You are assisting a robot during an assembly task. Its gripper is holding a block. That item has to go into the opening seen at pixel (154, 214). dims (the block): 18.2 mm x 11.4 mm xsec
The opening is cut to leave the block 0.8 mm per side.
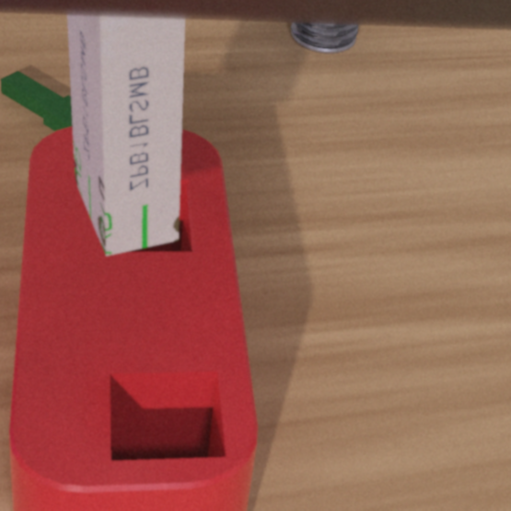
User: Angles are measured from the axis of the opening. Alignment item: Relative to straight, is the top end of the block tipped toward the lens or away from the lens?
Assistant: The top end is tipped 2° toward the lens.

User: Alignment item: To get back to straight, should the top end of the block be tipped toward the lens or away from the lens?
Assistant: The top end should be tipped 2° away from the lens.

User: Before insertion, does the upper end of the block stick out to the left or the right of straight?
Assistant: left

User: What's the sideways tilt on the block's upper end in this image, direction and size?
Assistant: Left, 2°

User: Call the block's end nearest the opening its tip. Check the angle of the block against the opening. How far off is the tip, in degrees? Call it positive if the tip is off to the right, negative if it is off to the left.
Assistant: +2°

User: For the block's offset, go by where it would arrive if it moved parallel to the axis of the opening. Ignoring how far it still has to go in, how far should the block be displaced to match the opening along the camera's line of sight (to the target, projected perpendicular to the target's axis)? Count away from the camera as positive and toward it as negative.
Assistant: +27.1 mm

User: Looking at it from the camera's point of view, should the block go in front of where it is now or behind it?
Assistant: behind

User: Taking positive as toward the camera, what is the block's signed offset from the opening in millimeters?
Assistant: +27.1 mm

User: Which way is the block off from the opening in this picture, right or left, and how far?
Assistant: Left, 5.0 mm

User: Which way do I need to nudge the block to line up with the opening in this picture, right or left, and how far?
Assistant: Right, 5.0 mm

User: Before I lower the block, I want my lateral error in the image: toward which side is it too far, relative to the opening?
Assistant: The left.

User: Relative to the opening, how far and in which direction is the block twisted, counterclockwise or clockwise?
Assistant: It's twisted 15° counterclockwise.

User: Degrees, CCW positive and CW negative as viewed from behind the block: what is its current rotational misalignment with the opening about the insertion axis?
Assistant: 15°
